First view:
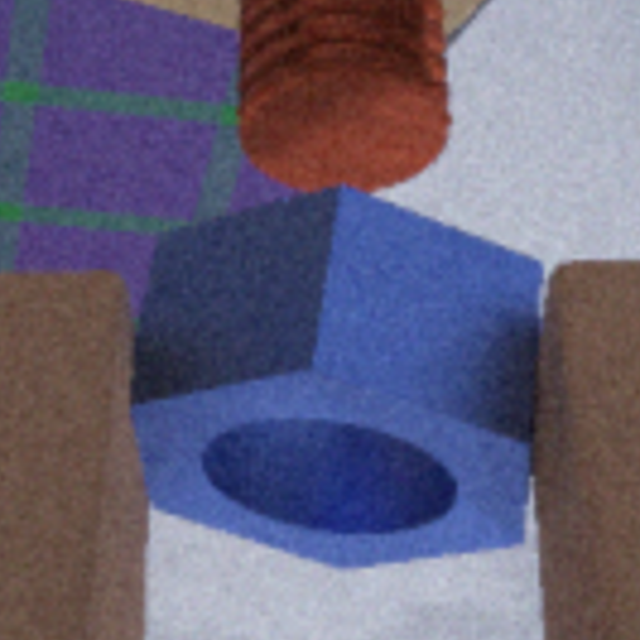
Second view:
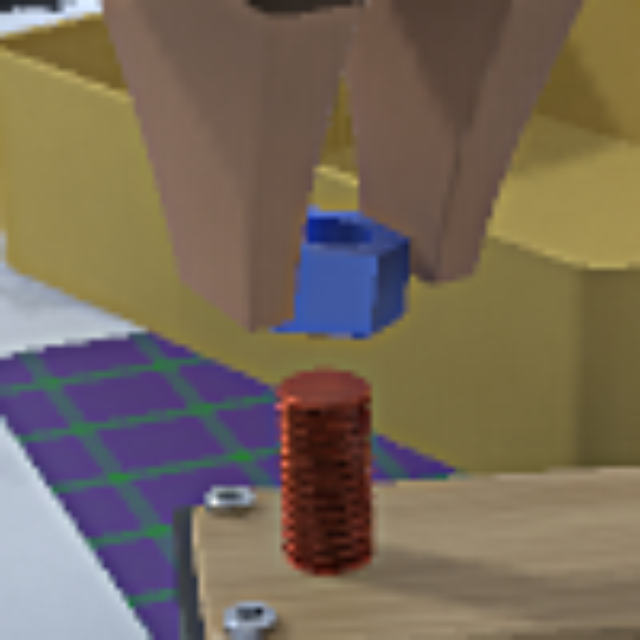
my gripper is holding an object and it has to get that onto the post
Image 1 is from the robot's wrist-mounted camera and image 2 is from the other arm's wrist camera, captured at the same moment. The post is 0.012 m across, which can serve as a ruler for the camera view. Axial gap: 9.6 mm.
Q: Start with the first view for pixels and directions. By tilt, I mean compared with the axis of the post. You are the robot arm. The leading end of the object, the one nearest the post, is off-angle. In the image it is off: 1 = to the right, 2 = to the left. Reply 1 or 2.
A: 1
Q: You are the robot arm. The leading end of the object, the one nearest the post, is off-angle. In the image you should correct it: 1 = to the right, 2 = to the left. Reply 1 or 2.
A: 2
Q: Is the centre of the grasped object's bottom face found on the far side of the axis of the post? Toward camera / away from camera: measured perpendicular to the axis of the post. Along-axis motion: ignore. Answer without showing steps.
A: yes
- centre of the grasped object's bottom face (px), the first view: [355, 300]
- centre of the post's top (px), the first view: [344, 139]
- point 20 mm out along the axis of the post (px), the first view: [352, 476]
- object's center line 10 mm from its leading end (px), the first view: [329, 475]
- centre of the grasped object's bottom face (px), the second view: [314, 311]
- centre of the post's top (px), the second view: [323, 386]
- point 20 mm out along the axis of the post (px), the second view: [318, 232]
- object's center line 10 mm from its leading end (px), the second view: [322, 232]
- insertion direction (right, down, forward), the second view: [-0.01, 0.86, 0.51]
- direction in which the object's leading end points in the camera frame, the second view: [-0.13, 0.90, 0.43]
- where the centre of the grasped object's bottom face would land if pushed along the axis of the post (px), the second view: [317, 384]
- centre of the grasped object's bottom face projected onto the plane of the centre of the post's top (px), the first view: [351, 148]
